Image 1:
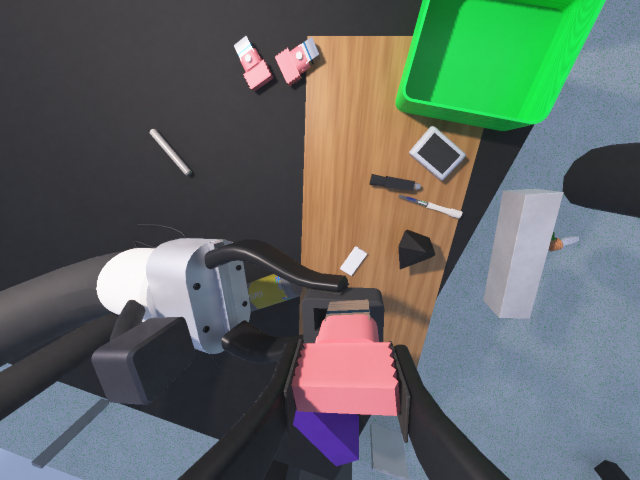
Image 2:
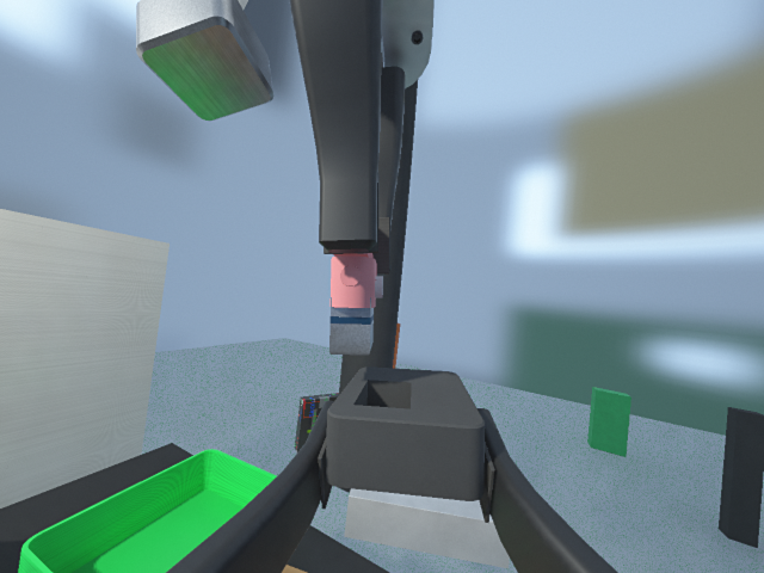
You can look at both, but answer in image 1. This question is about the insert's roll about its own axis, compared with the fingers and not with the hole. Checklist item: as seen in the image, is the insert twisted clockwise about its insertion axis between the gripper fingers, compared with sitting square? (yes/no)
No

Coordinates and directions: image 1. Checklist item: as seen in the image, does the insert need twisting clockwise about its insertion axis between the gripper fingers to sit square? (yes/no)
Yes

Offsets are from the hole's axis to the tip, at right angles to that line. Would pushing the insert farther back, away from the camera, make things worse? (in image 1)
No

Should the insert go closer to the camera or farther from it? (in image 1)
Farther

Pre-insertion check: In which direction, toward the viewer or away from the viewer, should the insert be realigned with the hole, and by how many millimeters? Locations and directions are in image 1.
Away from the viewer, 14 mm

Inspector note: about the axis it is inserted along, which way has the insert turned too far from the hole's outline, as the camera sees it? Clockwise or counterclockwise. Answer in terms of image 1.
counterclockwise

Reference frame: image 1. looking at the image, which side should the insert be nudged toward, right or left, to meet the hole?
left

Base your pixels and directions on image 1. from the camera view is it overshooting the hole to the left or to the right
to the right
